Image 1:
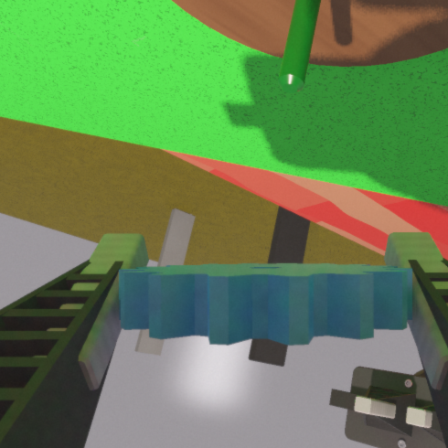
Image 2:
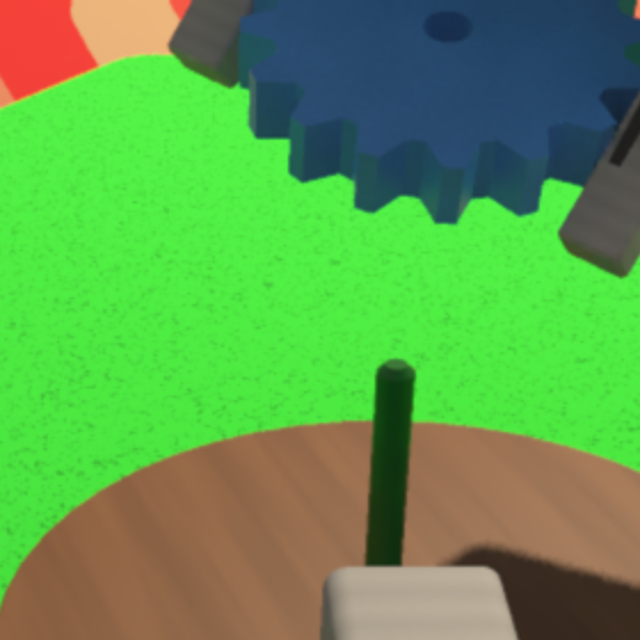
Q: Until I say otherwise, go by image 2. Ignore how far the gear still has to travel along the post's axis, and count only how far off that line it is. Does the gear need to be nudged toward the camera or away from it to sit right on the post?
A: Toward it

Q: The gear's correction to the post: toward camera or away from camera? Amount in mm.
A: Toward camera, 0.7 mm.

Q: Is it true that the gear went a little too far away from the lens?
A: Yes

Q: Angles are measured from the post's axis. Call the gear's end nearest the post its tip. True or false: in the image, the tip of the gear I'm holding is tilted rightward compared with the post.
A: False

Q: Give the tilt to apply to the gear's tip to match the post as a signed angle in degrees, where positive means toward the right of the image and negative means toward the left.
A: +2°

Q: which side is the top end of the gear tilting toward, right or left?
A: right

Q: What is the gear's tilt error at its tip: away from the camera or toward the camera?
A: The tip is off by 18° away from the camera.

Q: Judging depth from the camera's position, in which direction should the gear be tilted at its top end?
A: Away from the camera's position

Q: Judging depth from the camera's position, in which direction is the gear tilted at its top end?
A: Toward the camera's position

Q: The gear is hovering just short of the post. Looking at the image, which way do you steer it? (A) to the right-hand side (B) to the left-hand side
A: B
